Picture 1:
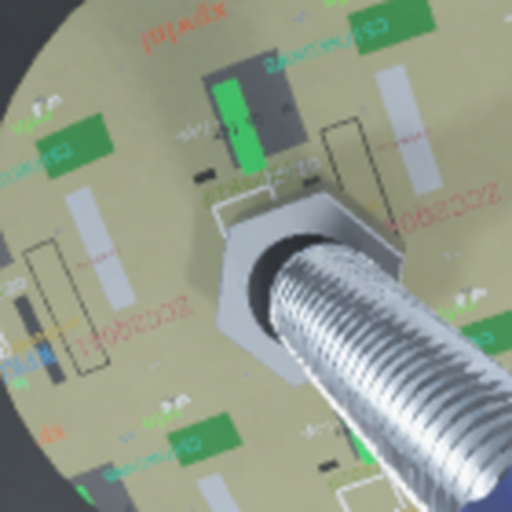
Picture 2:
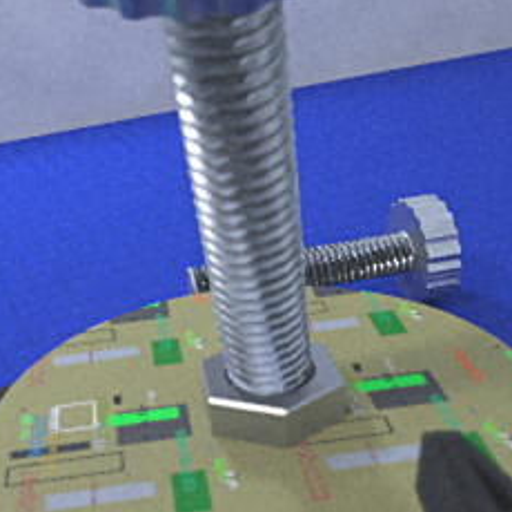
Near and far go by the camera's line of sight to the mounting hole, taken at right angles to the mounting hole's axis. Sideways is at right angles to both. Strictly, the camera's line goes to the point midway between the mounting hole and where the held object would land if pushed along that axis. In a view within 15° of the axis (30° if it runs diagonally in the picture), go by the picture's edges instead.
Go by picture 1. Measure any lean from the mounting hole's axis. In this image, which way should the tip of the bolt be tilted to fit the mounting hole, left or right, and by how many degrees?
Right, 20 degrees
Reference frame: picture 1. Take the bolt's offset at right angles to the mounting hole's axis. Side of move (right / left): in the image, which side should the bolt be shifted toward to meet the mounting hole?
Left
